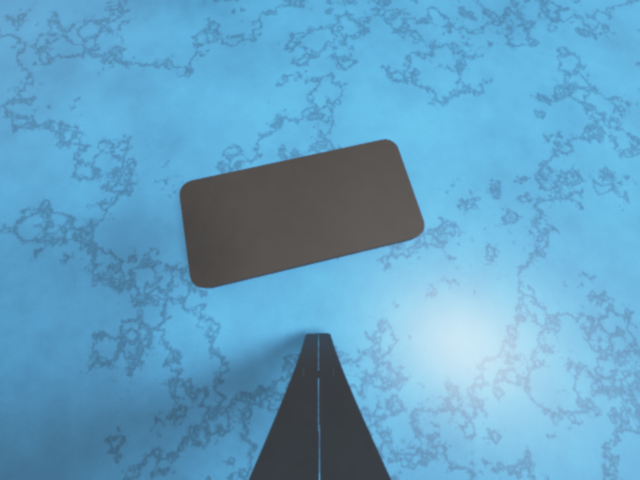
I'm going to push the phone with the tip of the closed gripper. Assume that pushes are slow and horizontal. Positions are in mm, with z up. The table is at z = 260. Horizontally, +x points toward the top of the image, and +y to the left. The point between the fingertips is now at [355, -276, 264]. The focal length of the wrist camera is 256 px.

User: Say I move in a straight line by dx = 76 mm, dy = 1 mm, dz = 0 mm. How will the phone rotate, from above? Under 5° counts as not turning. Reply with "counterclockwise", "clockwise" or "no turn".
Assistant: counterclockwise
